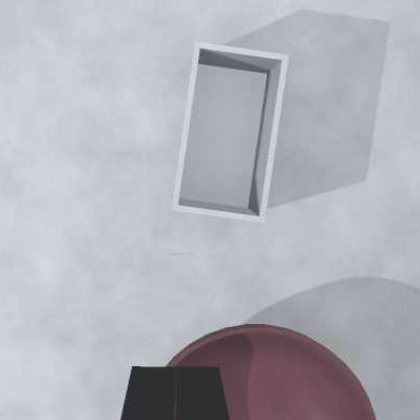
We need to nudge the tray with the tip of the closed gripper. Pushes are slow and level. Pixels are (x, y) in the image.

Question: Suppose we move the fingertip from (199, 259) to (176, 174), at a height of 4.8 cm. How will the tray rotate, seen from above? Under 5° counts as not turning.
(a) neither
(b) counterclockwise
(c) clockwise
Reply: c
